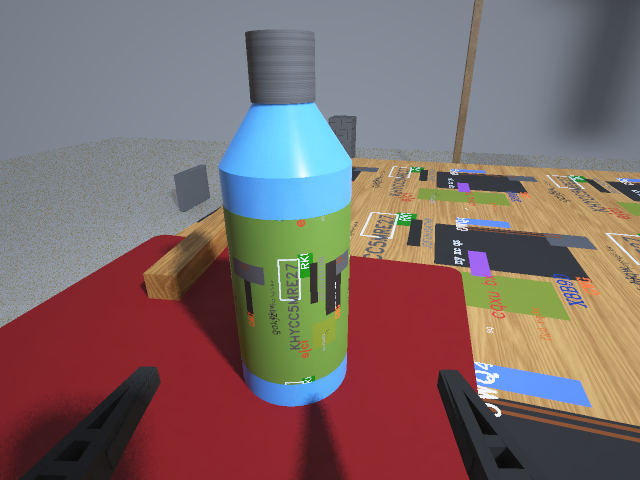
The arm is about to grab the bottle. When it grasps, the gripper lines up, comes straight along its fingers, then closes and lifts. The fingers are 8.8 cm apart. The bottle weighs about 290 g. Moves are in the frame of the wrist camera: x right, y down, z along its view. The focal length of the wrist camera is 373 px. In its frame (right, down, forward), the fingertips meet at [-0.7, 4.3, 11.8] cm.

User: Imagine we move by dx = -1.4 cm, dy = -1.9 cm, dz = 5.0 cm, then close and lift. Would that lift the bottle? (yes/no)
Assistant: no

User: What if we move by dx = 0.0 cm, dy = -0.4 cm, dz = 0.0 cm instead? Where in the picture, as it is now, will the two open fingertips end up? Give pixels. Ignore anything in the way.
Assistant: [159, 362] and [438, 365]

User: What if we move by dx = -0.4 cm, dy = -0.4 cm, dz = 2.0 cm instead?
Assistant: [172, 343] and [410, 345]
